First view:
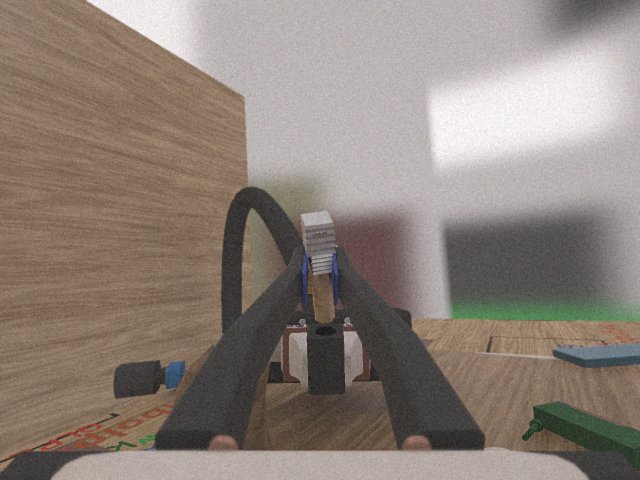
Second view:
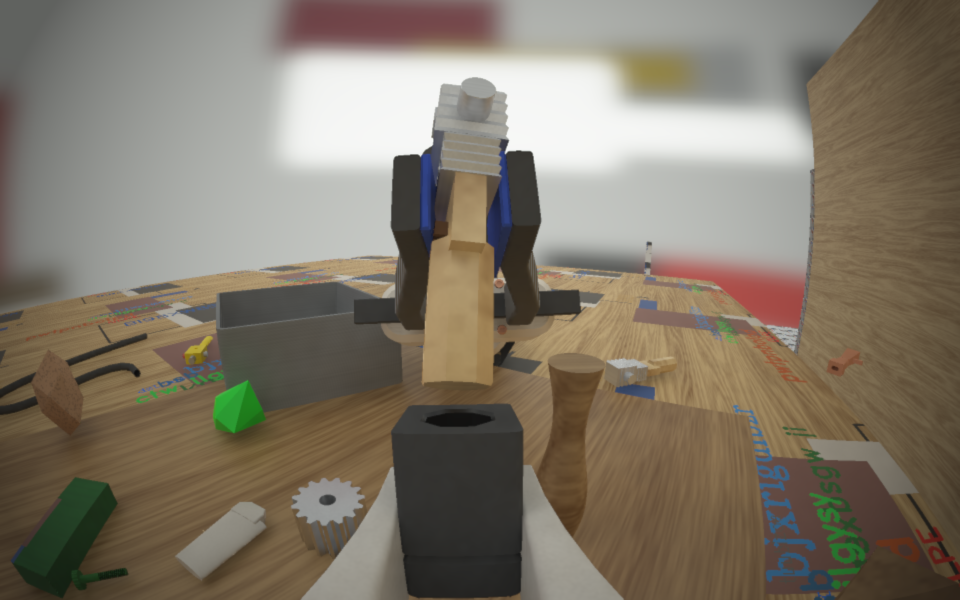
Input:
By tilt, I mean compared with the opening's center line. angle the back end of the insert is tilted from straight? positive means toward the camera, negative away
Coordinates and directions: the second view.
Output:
-17°

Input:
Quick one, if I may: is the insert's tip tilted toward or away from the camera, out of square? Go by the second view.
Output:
Toward

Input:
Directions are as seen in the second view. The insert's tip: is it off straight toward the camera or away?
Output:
Toward, by 17°.

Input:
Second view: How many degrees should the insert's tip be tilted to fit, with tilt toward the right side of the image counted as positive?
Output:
3°

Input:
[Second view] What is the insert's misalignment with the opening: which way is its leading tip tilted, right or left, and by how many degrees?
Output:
Left, 3 degrees

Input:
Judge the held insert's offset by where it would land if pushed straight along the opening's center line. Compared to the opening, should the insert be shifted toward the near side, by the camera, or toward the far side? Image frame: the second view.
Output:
Toward the far side, 4.5 mm.

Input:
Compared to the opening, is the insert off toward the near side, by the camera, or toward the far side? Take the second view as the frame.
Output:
Toward the near side, 4.5 mm.
